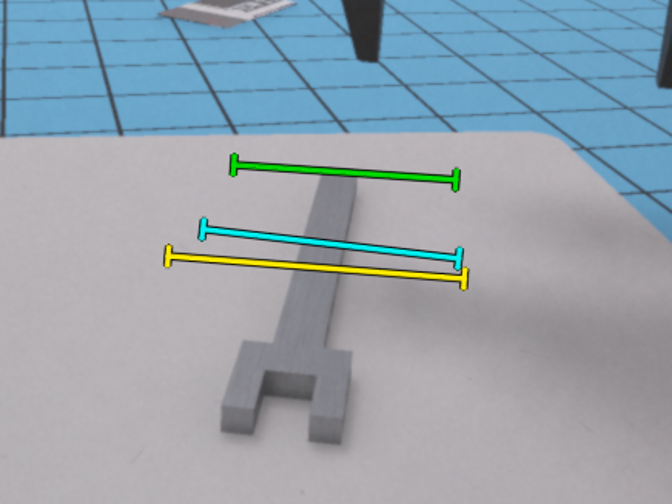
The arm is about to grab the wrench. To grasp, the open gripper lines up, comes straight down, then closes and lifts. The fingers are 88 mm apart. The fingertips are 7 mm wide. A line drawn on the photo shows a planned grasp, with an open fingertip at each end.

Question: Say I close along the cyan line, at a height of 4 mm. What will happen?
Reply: It's held firmly, and lifts cleanly.
